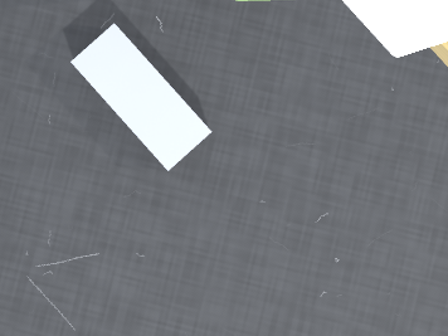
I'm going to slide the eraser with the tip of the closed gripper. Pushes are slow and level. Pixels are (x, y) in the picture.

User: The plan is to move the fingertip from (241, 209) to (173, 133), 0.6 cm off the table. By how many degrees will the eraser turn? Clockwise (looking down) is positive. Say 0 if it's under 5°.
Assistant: 0
